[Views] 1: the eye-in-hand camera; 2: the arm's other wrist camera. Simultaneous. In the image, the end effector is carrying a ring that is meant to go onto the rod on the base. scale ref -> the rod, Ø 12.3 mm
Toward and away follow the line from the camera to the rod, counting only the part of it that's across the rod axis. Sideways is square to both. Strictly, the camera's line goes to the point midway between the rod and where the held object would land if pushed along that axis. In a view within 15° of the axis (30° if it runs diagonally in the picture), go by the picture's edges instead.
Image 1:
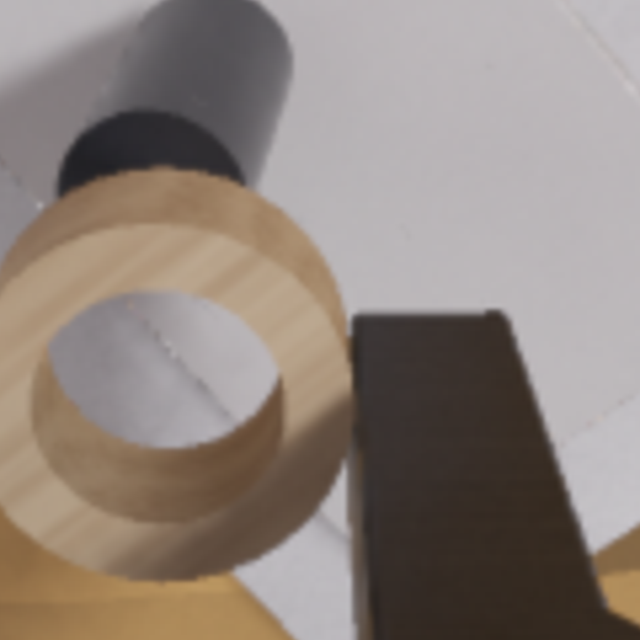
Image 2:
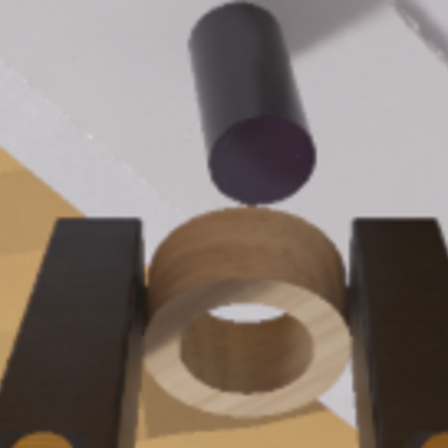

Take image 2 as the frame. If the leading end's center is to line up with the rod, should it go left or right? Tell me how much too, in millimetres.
4.1 mm right
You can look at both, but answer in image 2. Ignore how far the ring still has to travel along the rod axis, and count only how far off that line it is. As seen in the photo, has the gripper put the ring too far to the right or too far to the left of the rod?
It has put it too far to the left.
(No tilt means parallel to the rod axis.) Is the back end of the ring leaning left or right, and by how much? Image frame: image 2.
Left, 8°
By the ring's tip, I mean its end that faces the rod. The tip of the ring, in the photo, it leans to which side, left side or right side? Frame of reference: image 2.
right
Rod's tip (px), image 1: (151, 200)
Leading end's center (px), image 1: (165, 340)
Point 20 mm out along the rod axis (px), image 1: (90, 339)
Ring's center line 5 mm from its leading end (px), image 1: (161, 373)
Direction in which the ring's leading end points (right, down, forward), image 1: [0.00, -0.12, 0.99]
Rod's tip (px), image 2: (262, 161)
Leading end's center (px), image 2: (247, 277)
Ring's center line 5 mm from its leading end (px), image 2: (247, 313)
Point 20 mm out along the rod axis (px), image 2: (288, 275)
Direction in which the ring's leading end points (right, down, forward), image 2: [0.00, -0.63, 0.77]
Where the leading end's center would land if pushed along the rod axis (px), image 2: (225, 165)
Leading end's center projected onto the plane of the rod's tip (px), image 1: (216, 202)
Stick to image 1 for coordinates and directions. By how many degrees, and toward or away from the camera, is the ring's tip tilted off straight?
7 degrees, away from the camera.
